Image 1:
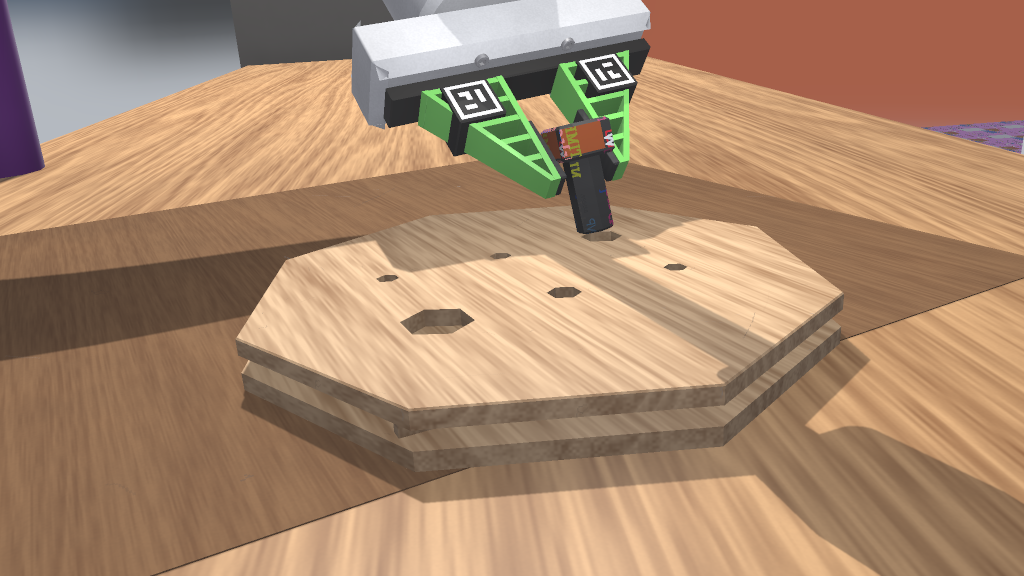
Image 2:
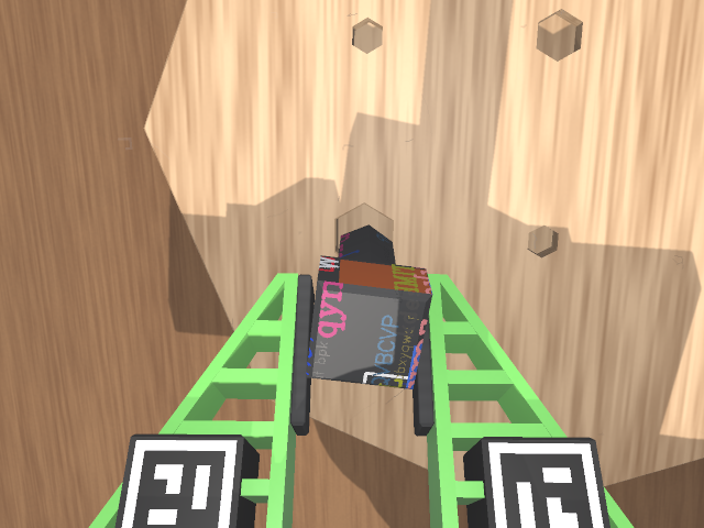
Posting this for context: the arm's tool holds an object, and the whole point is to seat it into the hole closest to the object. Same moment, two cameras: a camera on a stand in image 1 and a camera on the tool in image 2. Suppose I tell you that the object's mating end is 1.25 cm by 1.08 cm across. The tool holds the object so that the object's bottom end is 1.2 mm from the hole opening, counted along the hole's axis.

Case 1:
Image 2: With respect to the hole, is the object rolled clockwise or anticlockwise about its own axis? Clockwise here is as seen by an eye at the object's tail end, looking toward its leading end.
Clockwise
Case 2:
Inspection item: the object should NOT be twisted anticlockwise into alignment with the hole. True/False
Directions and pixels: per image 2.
False
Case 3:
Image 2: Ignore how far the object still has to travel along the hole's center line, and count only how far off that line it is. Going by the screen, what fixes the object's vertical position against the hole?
Bring it higher
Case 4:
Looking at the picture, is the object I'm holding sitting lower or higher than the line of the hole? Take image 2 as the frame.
lower
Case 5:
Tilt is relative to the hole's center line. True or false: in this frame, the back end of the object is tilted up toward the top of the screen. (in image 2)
False
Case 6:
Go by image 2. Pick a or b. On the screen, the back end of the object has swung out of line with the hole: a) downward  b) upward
a
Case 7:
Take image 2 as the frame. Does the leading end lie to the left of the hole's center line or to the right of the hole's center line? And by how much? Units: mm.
0 mm
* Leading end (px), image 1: [595, 230]
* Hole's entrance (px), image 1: [601, 235]
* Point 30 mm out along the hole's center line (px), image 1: [599, 145]
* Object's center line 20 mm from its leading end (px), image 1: [583, 171]
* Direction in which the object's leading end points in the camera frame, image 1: [0.22, 0.96, 0.18]
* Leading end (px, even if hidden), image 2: [364, 251]
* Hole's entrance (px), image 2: [363, 236]
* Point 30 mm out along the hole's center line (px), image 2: [350, 264]
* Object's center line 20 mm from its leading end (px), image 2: [365, 293]
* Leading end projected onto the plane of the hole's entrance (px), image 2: [365, 250]
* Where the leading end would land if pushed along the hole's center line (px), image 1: [595, 233]
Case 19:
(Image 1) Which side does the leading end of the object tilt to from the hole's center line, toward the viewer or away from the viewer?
Toward
